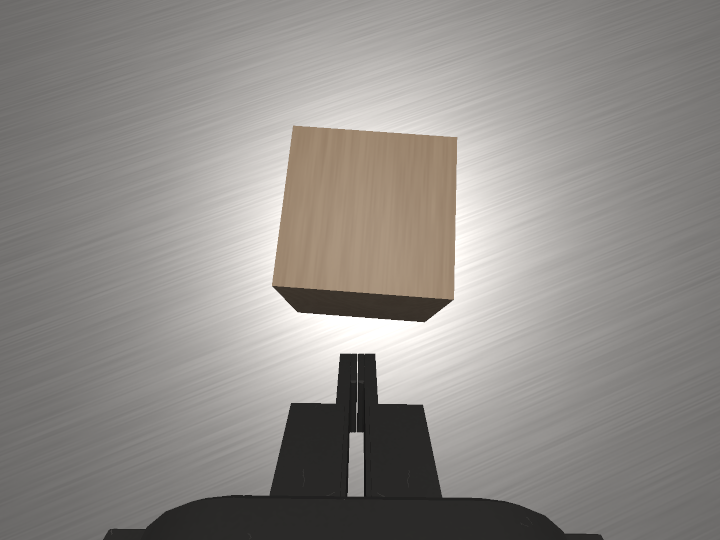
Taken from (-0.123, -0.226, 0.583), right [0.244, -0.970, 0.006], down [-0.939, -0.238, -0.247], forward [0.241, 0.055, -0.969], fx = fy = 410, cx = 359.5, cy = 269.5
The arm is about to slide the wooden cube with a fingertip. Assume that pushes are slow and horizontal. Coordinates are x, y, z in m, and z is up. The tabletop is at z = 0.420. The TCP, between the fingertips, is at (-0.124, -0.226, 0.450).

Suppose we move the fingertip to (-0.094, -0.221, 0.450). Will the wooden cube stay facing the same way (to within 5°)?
Yes.

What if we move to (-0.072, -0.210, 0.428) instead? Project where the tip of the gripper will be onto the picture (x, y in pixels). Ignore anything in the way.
(349, 236)

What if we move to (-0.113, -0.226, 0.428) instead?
(364, 348)

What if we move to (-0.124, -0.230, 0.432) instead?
(366, 380)
